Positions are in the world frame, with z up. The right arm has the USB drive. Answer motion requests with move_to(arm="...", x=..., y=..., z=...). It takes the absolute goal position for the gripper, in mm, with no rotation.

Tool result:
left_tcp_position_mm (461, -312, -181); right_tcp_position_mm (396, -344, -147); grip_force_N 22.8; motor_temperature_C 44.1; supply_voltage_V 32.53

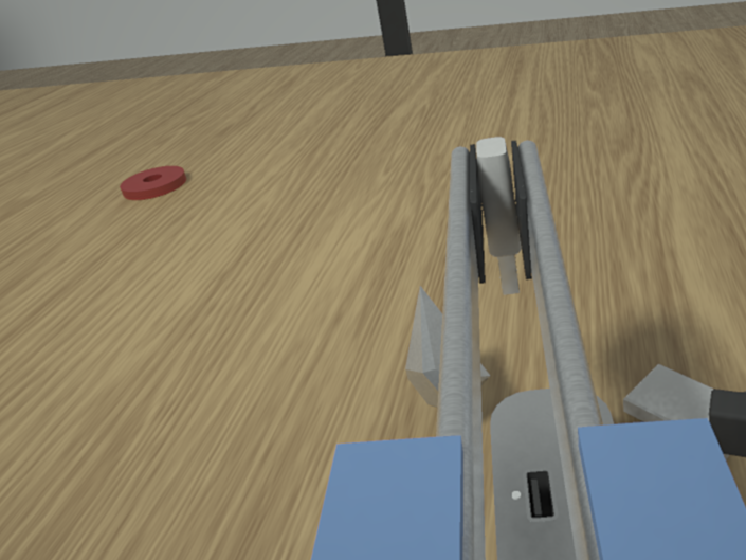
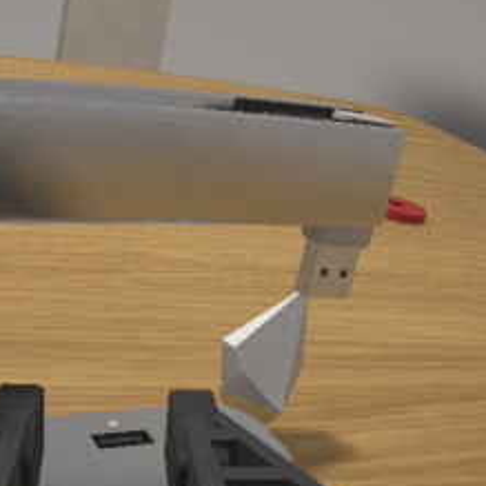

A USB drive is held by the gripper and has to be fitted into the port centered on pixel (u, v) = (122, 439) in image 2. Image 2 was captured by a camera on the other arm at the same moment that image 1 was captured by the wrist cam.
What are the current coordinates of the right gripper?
(396, -344, -147)
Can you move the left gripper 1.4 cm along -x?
move_to(arm="left", x=447, y=-312, z=-181)
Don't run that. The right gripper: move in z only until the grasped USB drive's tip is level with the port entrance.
move_to(arm="right", x=396, y=-344, z=-178)
